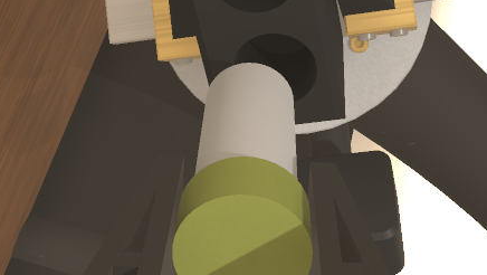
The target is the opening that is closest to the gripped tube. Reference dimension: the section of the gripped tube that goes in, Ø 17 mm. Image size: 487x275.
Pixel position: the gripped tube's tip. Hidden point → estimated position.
[250, 99]
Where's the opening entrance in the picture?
[274, 70]
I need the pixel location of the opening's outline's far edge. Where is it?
[270, 105]
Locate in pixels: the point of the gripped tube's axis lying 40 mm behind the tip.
[243, 223]
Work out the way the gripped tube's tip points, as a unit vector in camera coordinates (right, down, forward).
[0.01, -0.36, 0.93]
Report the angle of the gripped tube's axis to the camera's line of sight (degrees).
28°
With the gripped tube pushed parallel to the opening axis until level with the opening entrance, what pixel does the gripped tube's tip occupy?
[254, 65]
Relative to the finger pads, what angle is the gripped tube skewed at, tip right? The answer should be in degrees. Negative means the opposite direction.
0
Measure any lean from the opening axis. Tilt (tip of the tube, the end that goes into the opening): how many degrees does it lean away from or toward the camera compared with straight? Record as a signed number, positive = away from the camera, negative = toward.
7°
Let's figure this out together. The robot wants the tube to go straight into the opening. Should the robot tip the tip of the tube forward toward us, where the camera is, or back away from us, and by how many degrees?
Forward toward us, 7 degrees.
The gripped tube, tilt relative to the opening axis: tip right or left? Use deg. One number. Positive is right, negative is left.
-2
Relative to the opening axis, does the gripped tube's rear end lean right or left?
right
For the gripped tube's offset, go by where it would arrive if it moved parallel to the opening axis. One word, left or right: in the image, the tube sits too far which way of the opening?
left
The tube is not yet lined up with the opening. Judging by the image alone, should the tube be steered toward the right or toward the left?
Toward the right
